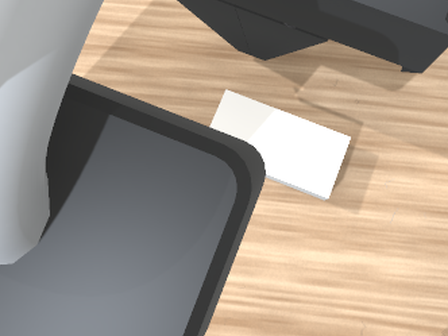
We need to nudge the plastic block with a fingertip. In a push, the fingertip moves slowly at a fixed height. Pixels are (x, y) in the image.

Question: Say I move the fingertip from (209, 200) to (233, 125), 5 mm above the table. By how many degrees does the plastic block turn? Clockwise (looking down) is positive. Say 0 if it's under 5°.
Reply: 36
